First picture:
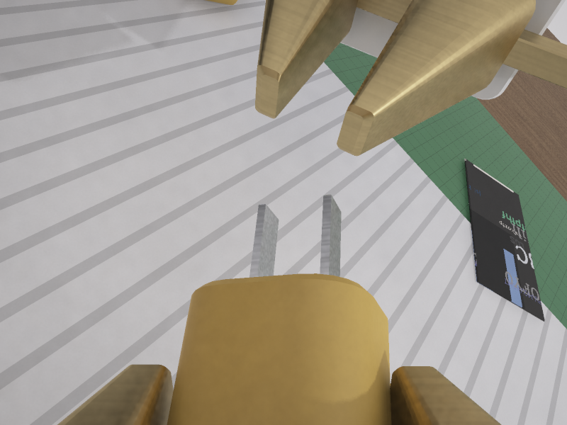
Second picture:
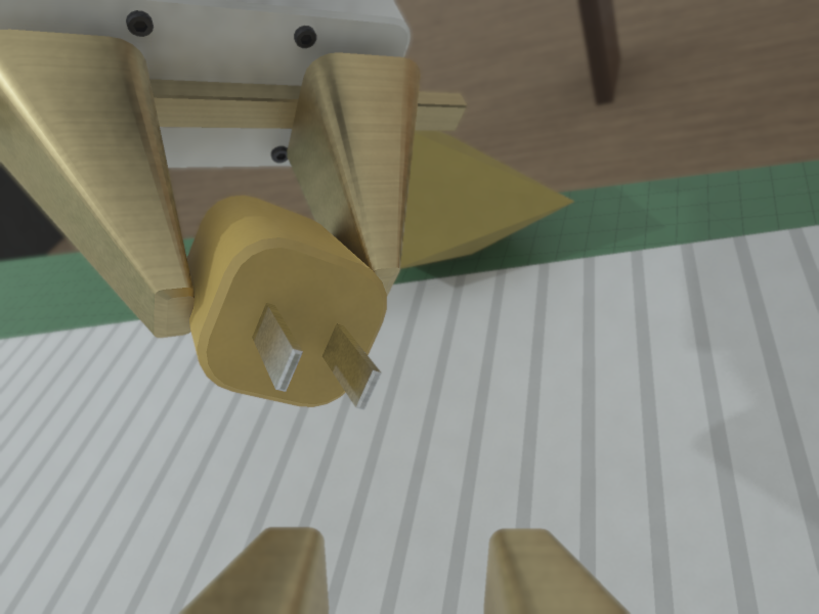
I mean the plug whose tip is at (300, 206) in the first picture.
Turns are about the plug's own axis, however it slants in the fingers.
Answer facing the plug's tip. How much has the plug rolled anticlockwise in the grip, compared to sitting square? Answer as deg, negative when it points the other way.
-23
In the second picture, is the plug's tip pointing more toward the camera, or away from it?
Toward
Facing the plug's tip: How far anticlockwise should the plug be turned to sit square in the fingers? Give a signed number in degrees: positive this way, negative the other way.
23
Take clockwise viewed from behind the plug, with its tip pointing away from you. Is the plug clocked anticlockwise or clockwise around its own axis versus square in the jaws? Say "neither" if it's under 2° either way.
Anticlockwise
